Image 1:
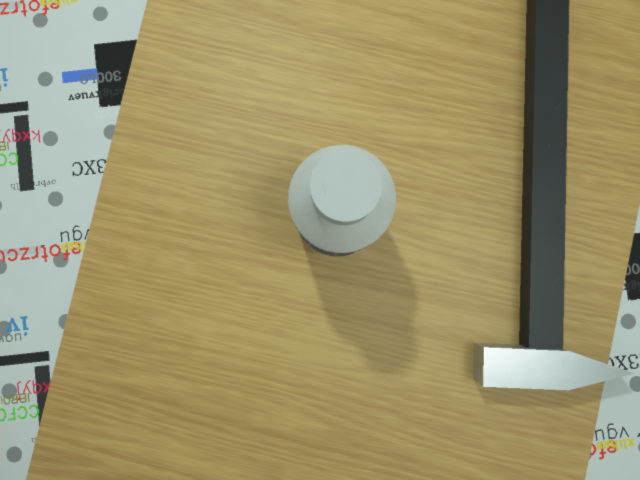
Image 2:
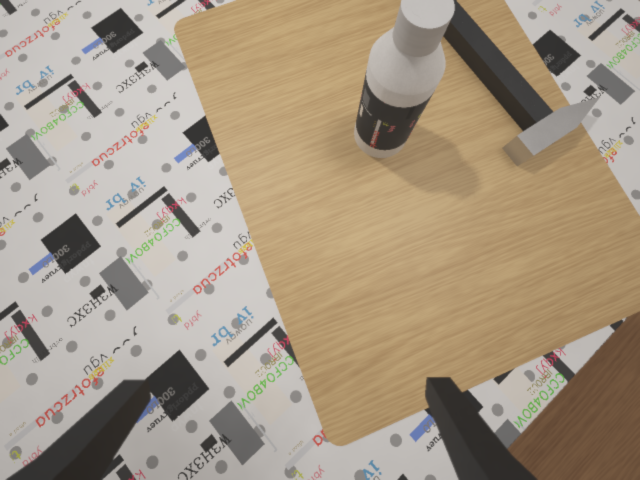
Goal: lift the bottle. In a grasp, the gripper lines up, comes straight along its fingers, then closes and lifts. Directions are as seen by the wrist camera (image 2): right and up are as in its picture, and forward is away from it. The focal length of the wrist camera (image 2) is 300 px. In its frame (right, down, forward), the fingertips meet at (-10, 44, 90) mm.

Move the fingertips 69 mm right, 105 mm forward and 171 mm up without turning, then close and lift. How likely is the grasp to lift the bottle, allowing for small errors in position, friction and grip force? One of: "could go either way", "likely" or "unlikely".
likely
